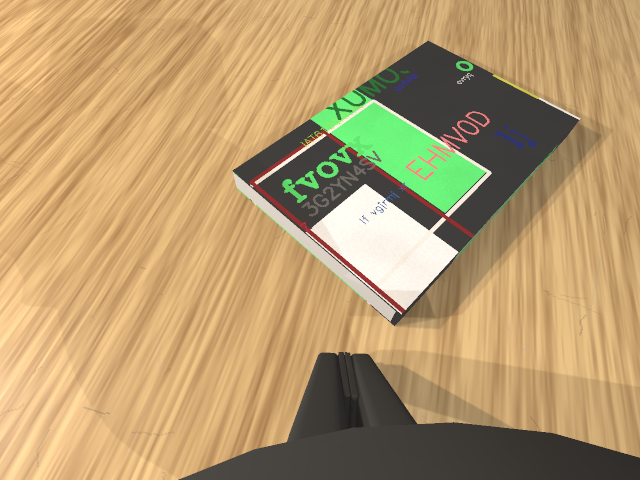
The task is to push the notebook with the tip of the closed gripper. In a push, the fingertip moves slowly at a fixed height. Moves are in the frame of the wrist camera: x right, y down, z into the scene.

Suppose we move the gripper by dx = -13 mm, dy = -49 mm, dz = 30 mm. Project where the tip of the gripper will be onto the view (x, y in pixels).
(305, 218)

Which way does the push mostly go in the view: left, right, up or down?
up

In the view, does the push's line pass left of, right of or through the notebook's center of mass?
Left of it

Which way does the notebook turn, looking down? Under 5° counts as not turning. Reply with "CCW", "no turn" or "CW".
CW

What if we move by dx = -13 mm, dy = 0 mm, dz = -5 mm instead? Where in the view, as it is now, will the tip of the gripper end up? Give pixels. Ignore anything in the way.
(301, 373)
